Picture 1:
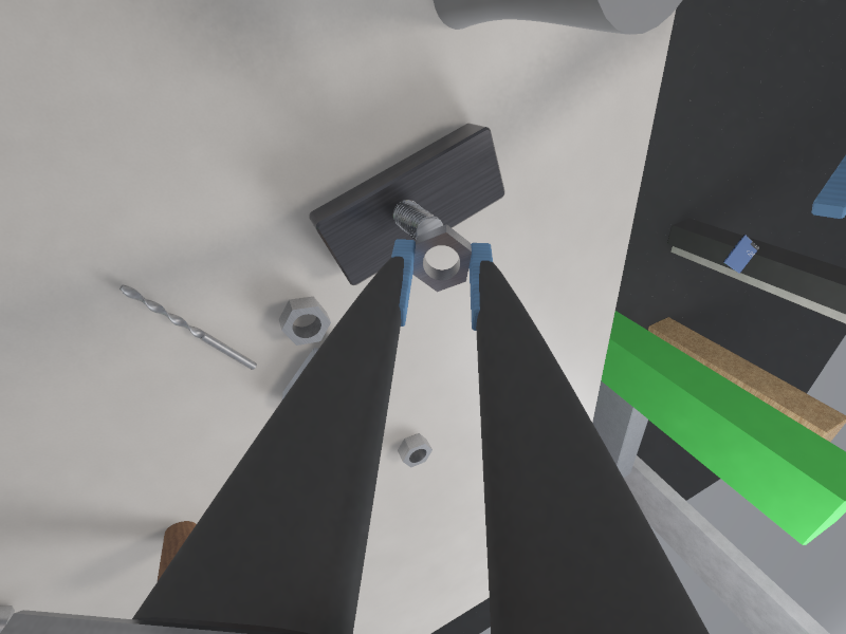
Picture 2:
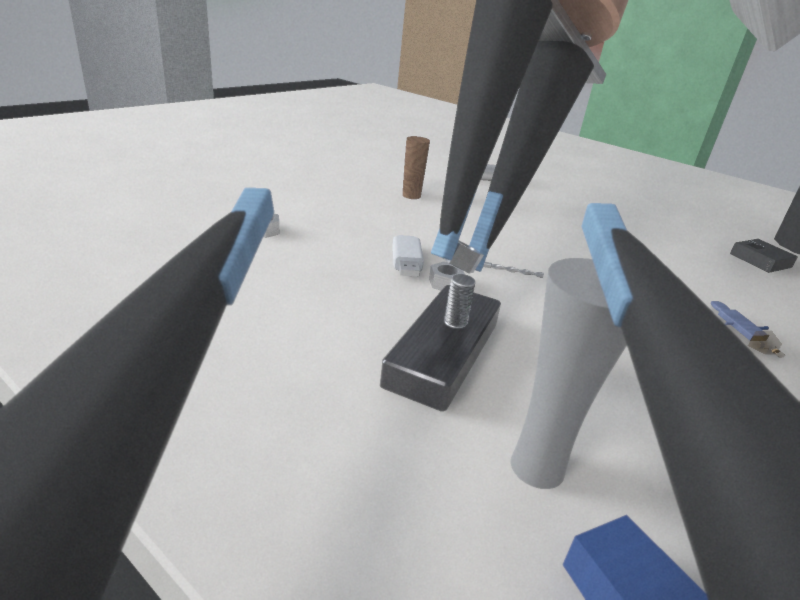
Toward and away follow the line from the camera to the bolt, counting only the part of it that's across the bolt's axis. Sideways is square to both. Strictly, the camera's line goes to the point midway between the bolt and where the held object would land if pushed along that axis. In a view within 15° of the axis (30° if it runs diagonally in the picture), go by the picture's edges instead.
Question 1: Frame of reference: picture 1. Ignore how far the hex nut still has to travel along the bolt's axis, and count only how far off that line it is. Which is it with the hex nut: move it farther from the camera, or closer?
Move it closer to the camera, 5.4 mm.

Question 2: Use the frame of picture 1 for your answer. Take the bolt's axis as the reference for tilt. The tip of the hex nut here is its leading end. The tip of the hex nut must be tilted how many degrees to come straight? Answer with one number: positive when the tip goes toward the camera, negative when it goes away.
+24°

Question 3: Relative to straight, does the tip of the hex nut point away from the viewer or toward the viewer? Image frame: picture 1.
away

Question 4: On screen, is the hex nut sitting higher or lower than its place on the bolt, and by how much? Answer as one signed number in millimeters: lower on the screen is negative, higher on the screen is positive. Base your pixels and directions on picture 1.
-3.3 mm

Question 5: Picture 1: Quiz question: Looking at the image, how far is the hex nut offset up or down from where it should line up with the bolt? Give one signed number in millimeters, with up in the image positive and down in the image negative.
-3.3 mm

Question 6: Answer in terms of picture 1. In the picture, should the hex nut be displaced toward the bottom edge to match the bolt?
No
